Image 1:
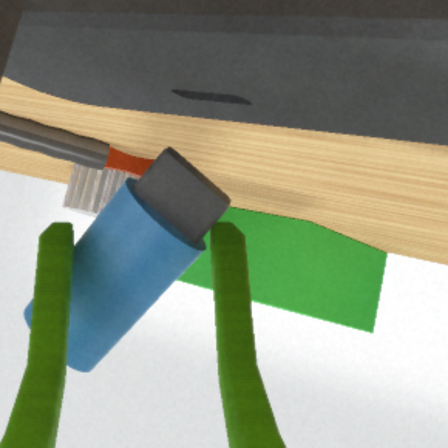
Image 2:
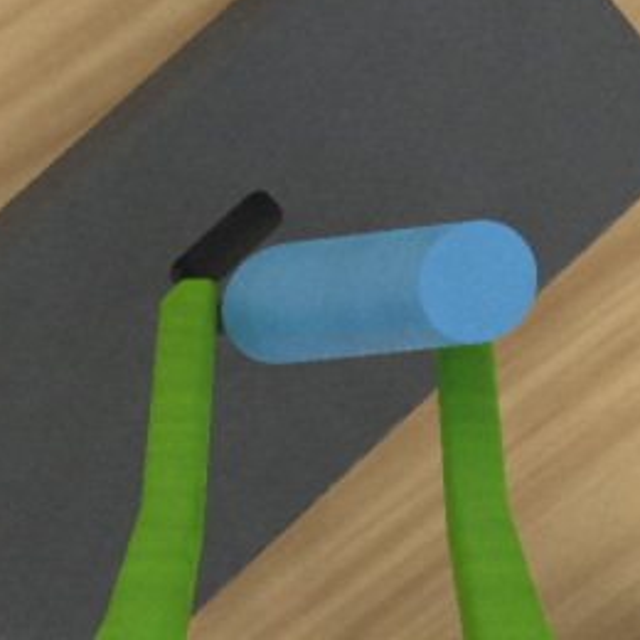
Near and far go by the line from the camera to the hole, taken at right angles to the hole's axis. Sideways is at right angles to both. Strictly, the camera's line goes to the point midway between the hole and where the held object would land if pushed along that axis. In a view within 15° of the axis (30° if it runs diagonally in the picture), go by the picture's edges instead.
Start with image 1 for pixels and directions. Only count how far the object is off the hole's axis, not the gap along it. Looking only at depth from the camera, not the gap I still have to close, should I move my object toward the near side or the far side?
Toward the far side.
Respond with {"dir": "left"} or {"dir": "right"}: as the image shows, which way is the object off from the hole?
{"dir": "right"}
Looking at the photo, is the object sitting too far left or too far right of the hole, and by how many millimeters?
Too far right, 1 mm
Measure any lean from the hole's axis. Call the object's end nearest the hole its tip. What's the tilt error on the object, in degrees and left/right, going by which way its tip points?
26° right
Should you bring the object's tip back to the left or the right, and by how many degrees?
The left, 26°
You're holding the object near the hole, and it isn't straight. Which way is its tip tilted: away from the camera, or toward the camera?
toward
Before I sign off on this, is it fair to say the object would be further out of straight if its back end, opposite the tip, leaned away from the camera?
Yes
